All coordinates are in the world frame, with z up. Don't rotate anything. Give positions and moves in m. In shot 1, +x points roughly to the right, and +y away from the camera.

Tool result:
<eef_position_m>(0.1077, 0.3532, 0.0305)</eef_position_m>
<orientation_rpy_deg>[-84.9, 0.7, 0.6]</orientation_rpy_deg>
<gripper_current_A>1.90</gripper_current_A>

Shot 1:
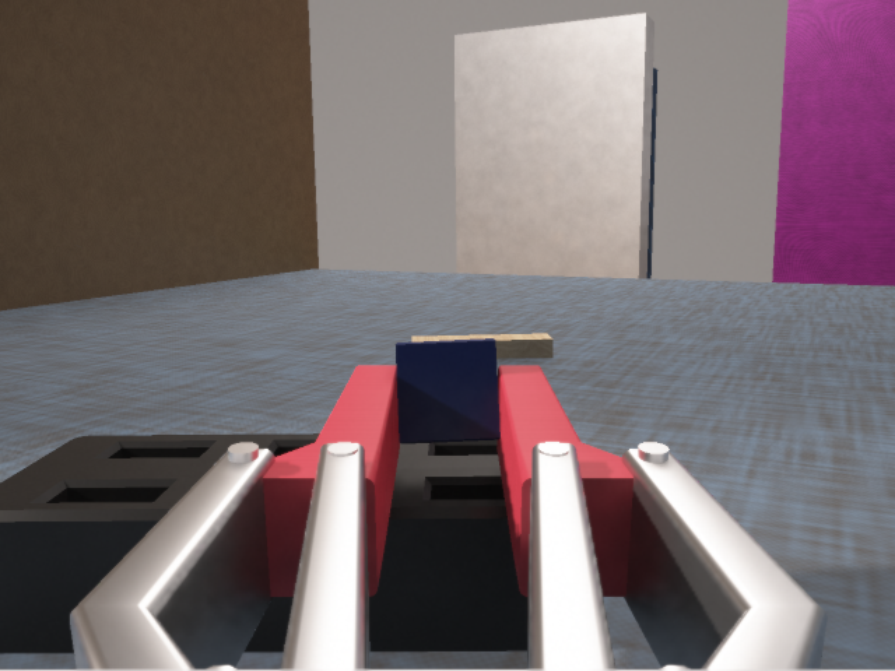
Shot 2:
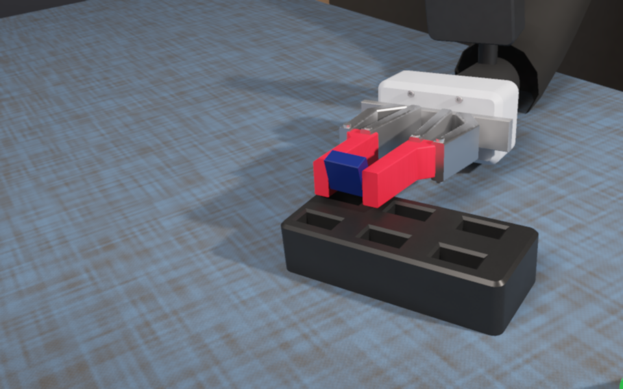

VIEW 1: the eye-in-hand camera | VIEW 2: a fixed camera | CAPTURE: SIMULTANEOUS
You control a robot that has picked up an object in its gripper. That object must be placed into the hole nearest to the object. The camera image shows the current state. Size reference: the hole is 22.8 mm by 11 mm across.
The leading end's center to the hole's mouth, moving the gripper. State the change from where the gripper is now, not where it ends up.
(0.0072, -0.0046, -0.0089)
